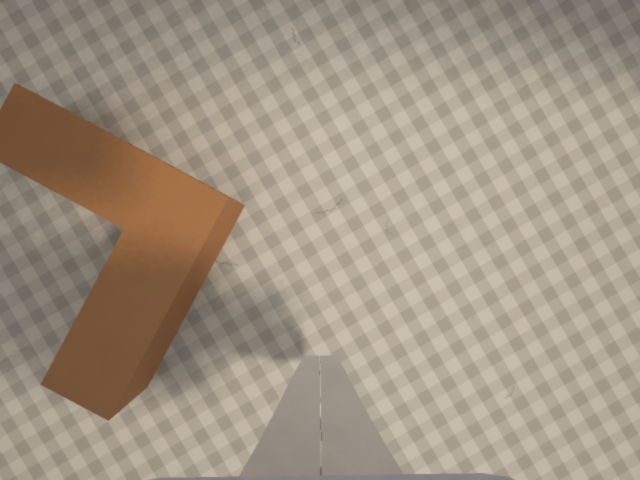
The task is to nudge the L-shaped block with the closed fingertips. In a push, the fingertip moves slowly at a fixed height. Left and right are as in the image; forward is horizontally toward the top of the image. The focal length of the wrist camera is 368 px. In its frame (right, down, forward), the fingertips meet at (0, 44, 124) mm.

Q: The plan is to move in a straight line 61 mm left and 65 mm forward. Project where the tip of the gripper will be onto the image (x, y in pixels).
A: (138, 176)

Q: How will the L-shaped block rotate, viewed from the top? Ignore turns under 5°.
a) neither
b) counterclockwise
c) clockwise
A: b
